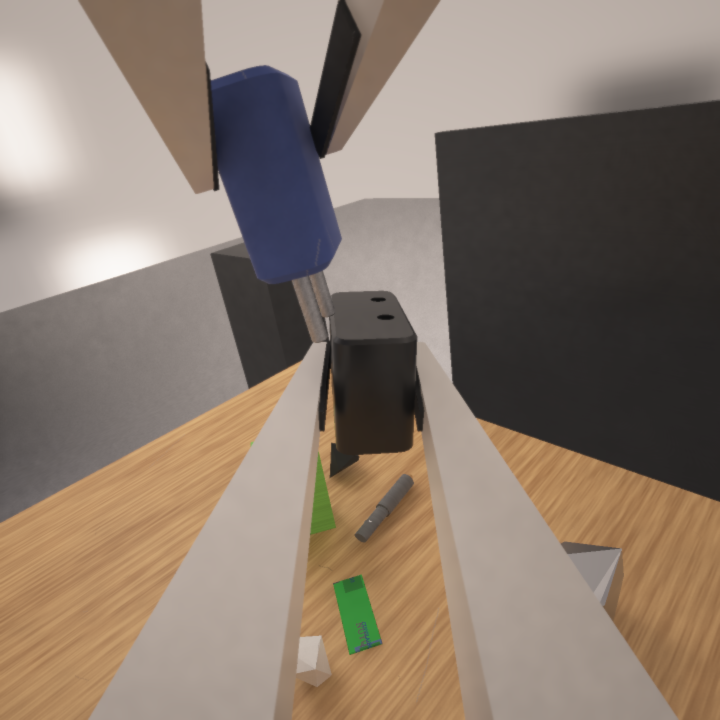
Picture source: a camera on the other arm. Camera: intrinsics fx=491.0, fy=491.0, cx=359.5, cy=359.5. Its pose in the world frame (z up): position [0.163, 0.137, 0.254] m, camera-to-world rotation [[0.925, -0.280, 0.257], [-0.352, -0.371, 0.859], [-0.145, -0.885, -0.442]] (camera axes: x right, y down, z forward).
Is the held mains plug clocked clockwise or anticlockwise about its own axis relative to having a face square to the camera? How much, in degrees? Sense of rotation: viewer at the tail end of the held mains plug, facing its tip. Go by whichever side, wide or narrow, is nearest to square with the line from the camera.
Clockwise, 14°
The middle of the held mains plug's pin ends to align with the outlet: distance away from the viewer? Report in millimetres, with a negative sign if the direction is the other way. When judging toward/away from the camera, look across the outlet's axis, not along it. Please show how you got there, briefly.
Tip at (325, 326), outlet at (381, 307)
Gap along the axis ≈ 0.9 mm
Pushed straight in, it lands at (325, 329)
Its miss has a component of 21.2 px toward the viewer
Scale that way ≈ 1.06 px/mm
Offset = 21.2 / 1.06 = 20.0 mm
Answer: 20.0
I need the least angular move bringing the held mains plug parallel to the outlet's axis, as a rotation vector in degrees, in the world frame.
[4, 14, -1]
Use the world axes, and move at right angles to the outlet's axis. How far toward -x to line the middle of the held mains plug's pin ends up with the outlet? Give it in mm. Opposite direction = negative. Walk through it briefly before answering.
Move to the right ≈ 17.2 mm, along [0.93, -0.34, -0.14]
Move away from the viewer ≈ 20.0 mm, along [0.34, 0.94, -0.05]
x: 17.2 × 0.93 + 20.0 × 0.34 = 22.8 mm
Answer: -22.8
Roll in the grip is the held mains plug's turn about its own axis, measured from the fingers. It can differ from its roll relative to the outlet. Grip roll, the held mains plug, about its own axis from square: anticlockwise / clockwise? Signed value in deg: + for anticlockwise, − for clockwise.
-28
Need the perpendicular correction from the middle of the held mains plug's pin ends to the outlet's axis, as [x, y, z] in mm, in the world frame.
[22.7, 12.9, -3.3]
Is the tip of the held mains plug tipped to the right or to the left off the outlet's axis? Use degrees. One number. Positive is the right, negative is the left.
14
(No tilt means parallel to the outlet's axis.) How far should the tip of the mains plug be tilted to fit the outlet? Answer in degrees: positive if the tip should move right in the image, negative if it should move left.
-14°
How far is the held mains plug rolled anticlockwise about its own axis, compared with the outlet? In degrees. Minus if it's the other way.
-9
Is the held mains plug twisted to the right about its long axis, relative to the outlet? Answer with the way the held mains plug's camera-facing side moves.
No
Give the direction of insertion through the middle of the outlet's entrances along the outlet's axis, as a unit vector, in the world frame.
[-0.14, 0.00, -0.99]
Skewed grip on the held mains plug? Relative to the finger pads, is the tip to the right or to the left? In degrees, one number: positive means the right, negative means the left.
0
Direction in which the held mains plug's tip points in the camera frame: [0.26, 0.88, 0.40]
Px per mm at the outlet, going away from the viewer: 1.0
